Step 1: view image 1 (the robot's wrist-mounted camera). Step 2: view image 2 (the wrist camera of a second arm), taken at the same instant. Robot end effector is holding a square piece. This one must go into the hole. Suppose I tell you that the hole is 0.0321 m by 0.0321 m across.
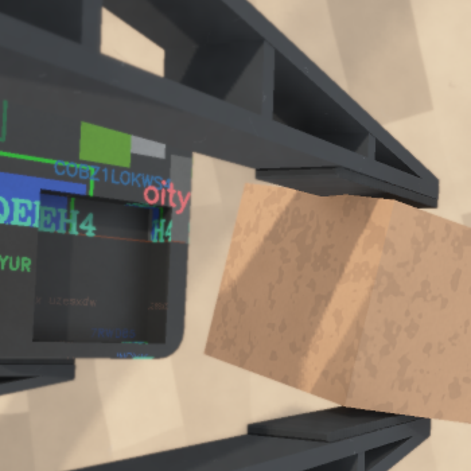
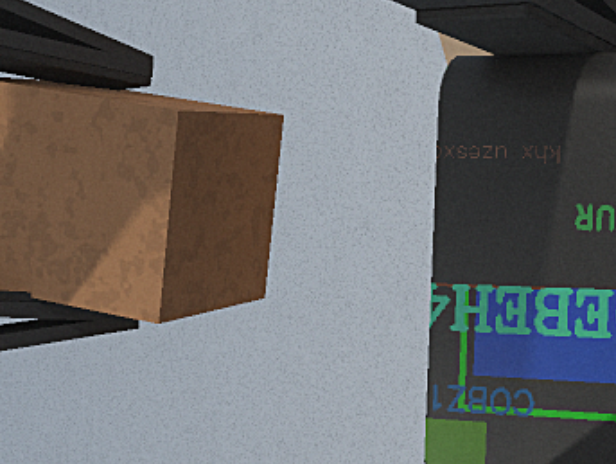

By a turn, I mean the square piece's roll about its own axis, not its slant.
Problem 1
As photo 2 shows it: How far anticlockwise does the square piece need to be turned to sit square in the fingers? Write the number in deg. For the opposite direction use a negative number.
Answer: -9
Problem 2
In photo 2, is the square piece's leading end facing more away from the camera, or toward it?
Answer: Toward
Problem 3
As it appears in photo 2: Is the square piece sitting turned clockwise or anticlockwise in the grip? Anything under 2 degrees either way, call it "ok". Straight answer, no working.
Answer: Anticlockwise
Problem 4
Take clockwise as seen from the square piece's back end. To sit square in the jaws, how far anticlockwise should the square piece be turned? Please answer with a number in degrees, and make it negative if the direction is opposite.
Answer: 9
